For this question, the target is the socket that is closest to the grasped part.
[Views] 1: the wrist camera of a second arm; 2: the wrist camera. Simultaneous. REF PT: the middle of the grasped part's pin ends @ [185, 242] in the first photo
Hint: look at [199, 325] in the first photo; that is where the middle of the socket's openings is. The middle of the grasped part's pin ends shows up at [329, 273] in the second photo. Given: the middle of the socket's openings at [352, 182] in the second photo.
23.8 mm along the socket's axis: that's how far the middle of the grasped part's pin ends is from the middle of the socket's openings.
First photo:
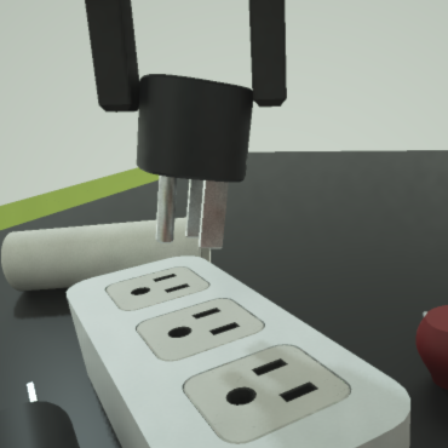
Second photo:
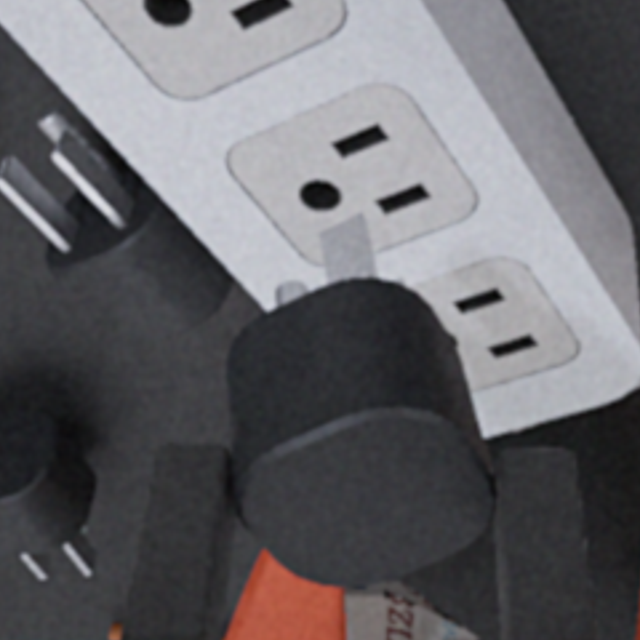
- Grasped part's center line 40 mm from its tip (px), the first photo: [196, 88]
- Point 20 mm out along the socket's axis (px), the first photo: [188, 260]
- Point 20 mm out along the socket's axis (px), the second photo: [340, 277]
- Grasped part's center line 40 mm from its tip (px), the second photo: [368, 499]
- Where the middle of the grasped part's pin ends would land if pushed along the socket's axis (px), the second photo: [345, 158]
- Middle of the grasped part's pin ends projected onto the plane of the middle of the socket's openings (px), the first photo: [197, 318]
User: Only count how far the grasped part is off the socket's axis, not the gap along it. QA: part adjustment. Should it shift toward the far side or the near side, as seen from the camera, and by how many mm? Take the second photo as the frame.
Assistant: Far side, 4.5 mm
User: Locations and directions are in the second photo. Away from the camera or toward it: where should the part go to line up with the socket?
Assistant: Away from it
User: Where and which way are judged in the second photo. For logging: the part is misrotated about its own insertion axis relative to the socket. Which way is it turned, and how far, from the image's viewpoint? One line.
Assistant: clockwise 5.2 degrees
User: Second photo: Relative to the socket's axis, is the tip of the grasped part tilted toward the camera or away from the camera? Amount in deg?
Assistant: Away, 7.9 deg
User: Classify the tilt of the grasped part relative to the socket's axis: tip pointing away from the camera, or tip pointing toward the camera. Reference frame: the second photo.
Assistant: Away
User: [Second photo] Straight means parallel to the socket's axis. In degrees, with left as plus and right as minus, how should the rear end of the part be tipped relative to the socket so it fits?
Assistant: +11.1°
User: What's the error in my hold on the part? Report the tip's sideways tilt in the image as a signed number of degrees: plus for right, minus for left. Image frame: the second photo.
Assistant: -11.1°
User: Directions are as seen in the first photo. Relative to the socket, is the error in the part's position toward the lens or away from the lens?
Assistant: Away from the lens
